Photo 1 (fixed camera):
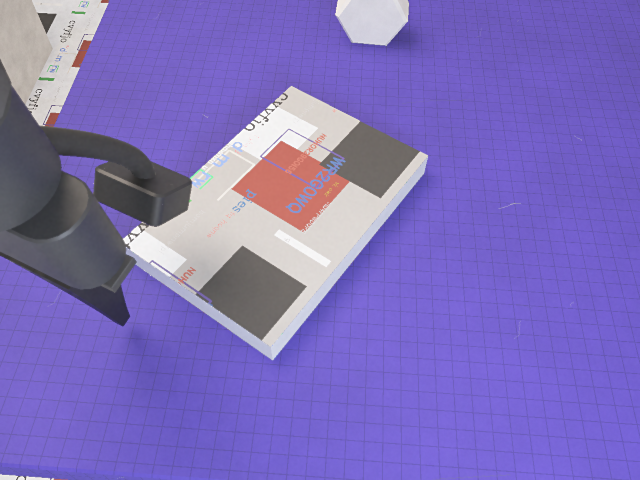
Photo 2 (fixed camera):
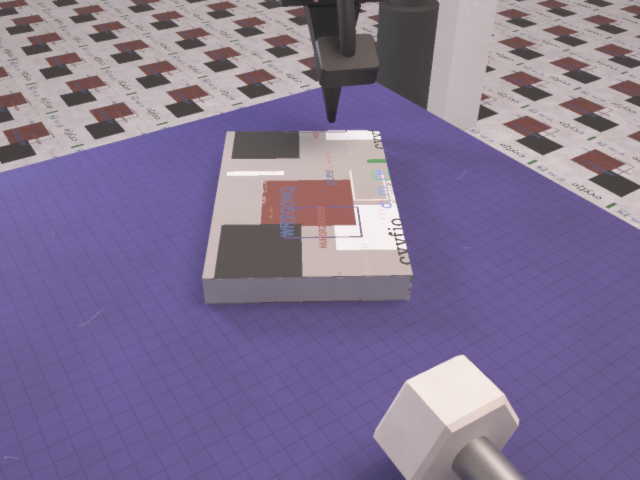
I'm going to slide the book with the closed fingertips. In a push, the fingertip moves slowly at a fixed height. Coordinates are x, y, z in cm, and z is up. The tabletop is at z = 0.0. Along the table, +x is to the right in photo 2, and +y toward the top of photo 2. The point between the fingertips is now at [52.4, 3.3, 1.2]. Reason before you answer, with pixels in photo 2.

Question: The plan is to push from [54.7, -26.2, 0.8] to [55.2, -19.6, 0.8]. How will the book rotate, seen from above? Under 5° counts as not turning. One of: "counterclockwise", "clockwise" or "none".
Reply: Center of mass: [305, 203]
Path: [371, 329] to [372, 266]
Looking along the push, its line passes 5.7 cm right of the center of mass.
Pushing on the right turns it counterclockwise.
Answer: counterclockwise
